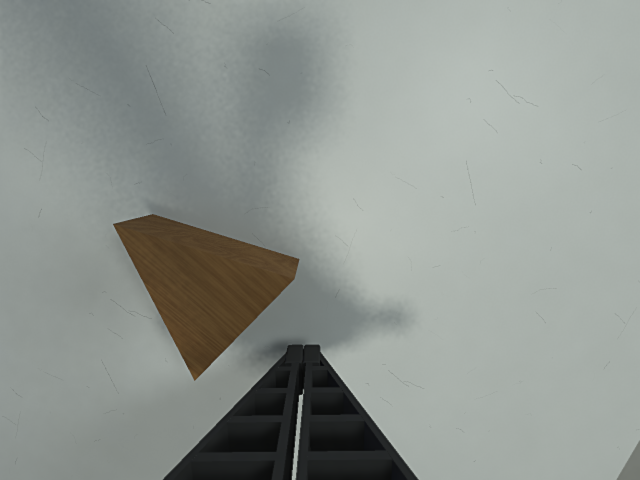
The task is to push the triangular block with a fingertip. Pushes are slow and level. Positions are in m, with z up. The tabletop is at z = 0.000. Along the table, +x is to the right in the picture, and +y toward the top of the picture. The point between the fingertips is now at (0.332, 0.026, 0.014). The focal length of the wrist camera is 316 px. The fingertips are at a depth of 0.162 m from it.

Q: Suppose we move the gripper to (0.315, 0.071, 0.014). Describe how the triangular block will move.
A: It slides, and turns counterclockwise by about 30° (seen from above).

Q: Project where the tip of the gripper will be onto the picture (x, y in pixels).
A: (268, 275)

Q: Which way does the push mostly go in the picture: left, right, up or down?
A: up

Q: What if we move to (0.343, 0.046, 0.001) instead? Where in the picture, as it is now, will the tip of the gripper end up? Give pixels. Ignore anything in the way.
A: (324, 311)

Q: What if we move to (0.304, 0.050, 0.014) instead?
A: (246, 315)

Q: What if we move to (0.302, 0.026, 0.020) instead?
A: (242, 367)

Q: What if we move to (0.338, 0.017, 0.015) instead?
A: (314, 376)

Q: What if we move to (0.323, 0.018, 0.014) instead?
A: (287, 373)
